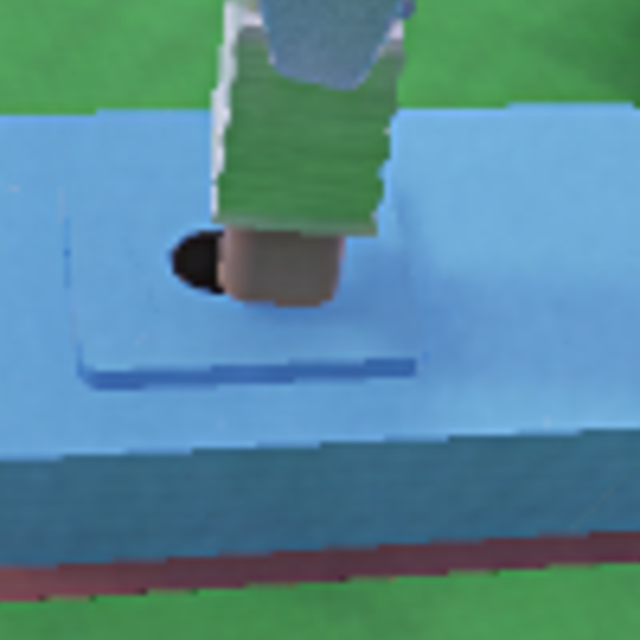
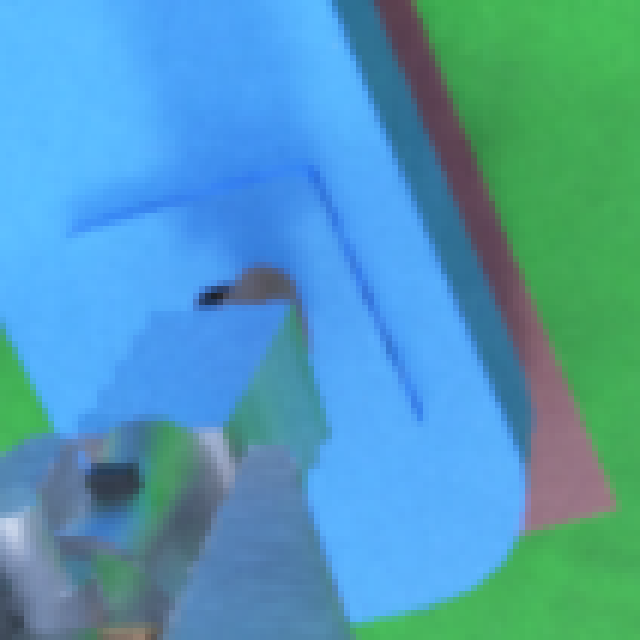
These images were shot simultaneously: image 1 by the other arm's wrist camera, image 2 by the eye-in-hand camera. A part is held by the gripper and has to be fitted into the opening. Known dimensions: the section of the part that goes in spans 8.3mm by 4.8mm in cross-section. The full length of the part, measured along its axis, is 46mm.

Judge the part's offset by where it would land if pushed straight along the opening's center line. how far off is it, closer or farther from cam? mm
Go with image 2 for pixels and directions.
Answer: closer, 3.8 mm
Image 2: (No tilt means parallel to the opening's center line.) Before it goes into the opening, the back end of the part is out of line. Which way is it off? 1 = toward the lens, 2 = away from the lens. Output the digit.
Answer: 2
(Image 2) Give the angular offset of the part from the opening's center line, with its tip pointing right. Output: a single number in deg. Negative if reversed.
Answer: +7
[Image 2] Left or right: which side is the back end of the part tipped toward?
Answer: Left
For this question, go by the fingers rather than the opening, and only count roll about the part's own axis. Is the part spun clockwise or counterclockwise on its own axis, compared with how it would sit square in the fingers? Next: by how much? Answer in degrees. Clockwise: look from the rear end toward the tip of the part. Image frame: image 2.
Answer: Counterclockwise, 11°
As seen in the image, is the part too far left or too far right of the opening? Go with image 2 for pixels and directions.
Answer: Too far right
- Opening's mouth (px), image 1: (241, 260)
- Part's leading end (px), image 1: (278, 285)
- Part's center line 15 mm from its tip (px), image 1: (304, 100)
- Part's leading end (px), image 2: (274, 313)
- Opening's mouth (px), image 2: (242, 341)
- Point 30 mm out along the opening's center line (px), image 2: (161, 592)
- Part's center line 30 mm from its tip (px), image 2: (137, 562)
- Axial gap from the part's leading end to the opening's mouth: 1.0 mm
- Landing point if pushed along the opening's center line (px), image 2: (276, 306)
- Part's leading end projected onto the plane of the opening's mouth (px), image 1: (276, 295)
